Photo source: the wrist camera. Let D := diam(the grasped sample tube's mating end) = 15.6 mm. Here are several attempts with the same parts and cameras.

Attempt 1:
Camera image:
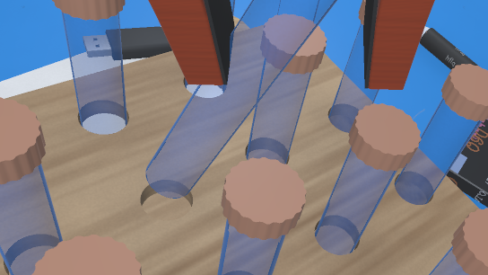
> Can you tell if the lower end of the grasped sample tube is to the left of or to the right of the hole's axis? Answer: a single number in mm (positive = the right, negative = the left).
0.4
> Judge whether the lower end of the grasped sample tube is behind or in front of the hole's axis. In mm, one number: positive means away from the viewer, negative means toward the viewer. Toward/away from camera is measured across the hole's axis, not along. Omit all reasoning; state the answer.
2.4
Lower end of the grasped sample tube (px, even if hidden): (168, 179)
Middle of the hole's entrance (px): (167, 199)

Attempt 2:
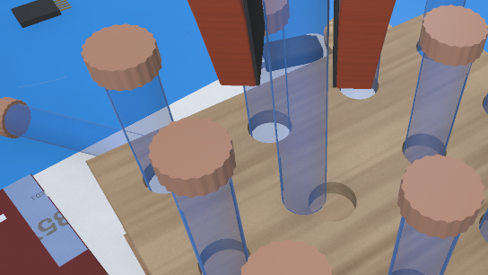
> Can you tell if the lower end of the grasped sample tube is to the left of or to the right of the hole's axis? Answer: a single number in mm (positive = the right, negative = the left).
-10.0
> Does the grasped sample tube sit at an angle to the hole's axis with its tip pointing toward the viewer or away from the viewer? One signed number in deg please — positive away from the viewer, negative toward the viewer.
-1
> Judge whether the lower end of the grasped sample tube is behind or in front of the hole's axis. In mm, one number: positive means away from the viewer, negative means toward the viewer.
1.0
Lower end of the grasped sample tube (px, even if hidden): (304, 198)
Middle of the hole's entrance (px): (332, 201)

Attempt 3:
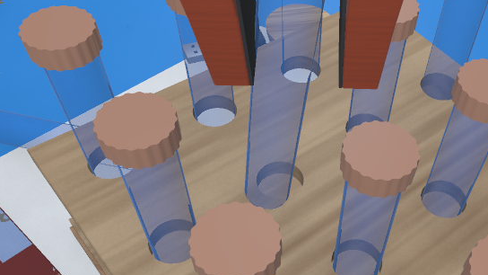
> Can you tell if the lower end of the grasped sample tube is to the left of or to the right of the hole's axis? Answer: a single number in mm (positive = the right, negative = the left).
-4.8
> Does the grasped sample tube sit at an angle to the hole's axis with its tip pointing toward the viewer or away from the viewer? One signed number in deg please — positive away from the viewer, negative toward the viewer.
2
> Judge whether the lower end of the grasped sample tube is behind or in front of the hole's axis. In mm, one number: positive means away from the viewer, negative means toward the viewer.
-6.7
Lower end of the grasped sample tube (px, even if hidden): (267, 192)
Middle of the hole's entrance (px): (280, 179)

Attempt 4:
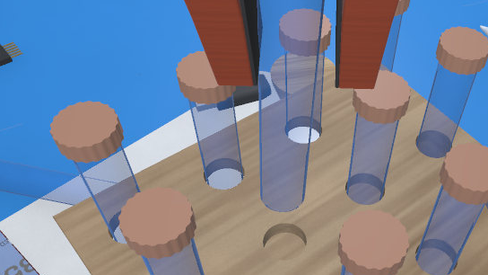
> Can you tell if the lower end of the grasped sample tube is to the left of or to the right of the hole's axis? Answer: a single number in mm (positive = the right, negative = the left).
-0.3
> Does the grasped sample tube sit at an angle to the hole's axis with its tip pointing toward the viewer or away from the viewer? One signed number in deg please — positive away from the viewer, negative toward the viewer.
1
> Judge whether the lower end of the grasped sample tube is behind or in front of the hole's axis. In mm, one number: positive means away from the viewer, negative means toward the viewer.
1.8
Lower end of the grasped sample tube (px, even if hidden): (282, 195)
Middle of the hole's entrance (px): (284, 241)
